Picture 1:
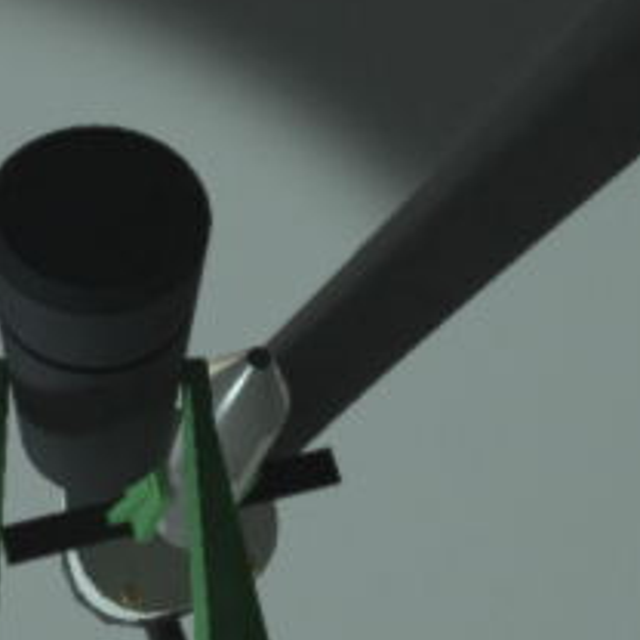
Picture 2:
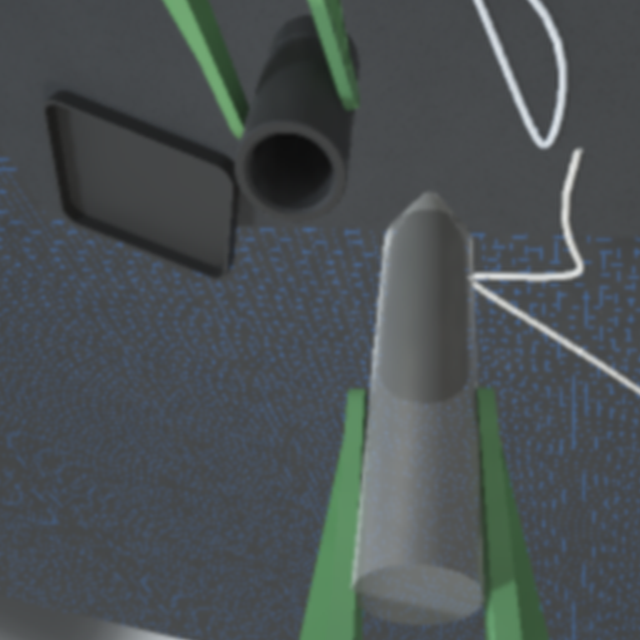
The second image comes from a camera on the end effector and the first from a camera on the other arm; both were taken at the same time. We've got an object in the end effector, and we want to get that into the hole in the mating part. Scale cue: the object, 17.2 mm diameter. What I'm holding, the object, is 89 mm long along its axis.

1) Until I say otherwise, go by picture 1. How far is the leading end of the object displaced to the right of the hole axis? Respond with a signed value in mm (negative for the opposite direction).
23.4

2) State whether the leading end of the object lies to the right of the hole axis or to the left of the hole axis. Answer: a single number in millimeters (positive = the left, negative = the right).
-23.4

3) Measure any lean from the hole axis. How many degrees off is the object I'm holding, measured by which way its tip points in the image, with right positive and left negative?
2°

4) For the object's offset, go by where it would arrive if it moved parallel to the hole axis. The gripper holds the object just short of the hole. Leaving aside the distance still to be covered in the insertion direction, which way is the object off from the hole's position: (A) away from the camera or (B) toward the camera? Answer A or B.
A

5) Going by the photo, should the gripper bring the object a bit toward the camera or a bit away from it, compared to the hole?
A bit toward the camera, 17.9 mm.
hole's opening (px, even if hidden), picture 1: (95, 423)
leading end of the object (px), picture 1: (259, 358)
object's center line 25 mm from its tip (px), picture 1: (232, 417)
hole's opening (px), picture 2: (290, 174)
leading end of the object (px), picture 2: (429, 200)
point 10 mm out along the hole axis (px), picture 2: (285, 201)
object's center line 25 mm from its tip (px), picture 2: (427, 277)
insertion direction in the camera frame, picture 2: [0.01, -0.74, 0.67]
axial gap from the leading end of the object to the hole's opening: 2.2 mm
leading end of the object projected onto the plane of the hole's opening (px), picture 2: (429, 195)
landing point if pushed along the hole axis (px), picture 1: (261, 351)
